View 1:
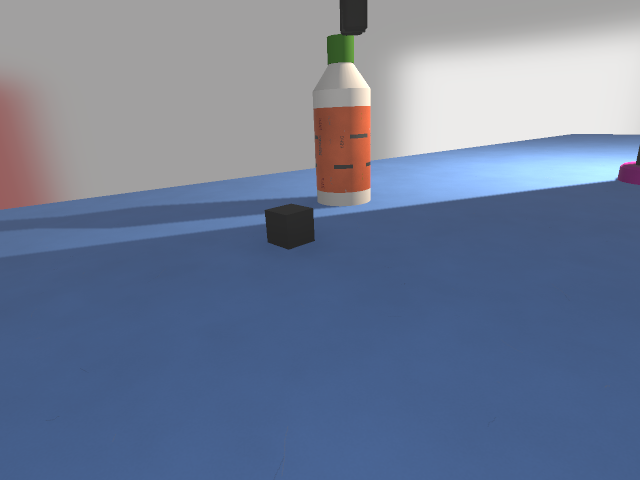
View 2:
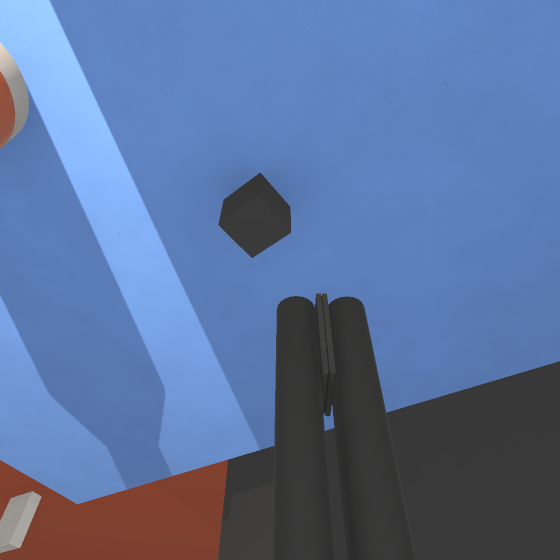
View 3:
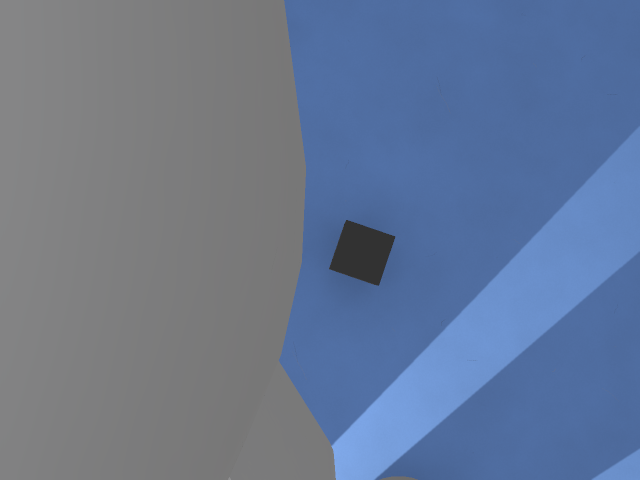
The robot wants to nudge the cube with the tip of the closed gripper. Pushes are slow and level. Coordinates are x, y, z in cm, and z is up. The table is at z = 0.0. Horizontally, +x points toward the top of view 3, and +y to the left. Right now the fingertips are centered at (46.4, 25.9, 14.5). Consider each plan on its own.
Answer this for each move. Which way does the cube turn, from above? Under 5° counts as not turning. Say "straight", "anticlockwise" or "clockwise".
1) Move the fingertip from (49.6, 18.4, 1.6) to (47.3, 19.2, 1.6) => clockwise
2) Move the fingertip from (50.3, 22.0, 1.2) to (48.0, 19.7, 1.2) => clockwise
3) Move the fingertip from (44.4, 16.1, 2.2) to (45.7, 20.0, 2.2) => clockwise
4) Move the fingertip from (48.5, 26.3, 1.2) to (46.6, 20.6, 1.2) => anticlockwise
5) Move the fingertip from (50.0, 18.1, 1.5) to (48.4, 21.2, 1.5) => anticlockwise
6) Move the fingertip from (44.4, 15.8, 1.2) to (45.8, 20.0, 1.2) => clockwise
